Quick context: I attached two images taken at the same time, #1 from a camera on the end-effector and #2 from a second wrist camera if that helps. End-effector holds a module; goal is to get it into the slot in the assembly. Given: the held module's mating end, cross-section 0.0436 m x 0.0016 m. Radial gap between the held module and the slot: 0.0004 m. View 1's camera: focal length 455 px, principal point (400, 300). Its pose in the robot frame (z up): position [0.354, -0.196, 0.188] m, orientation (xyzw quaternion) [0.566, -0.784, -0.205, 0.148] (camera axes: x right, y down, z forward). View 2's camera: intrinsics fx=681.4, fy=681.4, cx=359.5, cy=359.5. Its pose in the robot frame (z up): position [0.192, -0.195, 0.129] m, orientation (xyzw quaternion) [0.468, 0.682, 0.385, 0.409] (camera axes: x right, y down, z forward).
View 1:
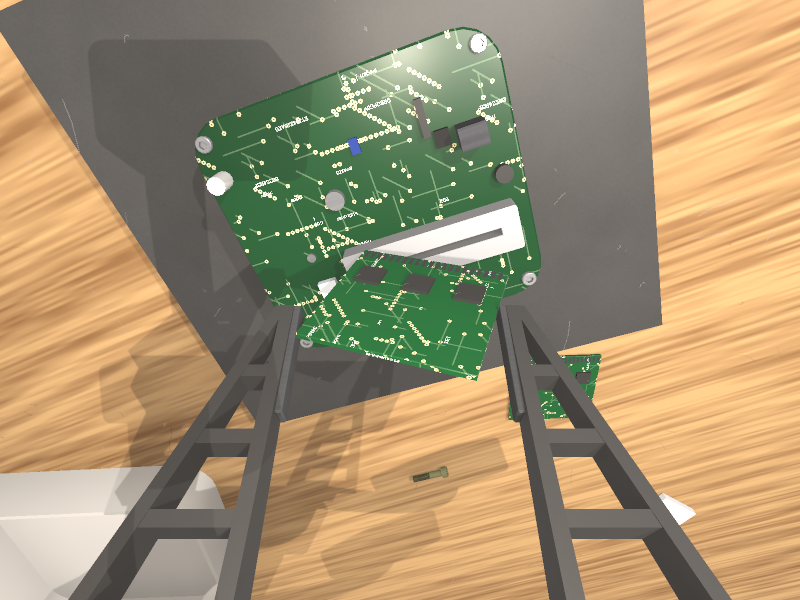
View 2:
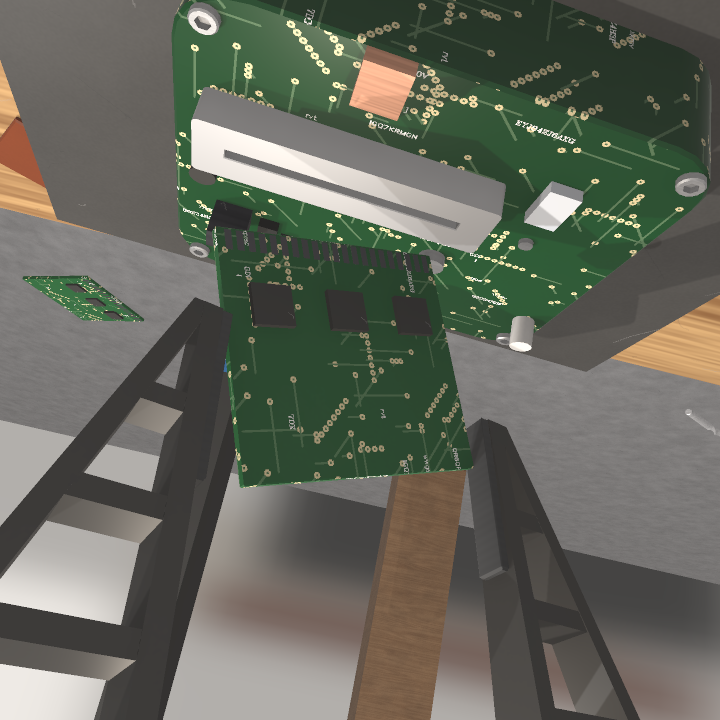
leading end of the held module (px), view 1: (433, 263)
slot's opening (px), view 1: (432, 252)
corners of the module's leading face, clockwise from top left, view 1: (366, 249), (508, 273), (507, 277), (366, 254)
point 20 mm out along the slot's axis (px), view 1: (437, 281)
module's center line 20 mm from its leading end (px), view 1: (411, 301)
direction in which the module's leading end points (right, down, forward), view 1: [0.34, -0.56, 0.76]
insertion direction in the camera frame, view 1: [0.00, -0.49, 0.87]
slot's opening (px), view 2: (344, 191)
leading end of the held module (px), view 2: (330, 243)
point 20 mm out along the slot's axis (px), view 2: (320, 286)
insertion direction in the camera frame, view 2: [0.20, -0.91, 0.37]
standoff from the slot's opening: 11 mm
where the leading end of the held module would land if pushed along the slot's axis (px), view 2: (342, 195)
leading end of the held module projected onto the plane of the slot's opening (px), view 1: (431, 249)
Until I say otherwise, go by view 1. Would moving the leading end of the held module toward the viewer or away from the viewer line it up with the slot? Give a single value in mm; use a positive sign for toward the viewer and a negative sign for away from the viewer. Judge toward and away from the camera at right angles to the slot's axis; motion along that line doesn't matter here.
-1
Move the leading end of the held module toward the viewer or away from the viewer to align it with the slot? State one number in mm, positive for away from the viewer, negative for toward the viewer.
1
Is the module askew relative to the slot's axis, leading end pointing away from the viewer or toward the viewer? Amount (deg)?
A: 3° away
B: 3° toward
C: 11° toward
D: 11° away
B
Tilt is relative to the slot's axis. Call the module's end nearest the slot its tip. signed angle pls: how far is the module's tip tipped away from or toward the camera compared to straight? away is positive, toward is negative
-3°
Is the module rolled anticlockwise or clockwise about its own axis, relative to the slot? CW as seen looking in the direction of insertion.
clockwise
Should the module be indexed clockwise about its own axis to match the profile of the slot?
no
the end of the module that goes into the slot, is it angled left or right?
right
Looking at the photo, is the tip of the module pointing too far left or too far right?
It's pointing too far right.
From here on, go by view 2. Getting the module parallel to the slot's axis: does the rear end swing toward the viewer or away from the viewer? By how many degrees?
1° toward
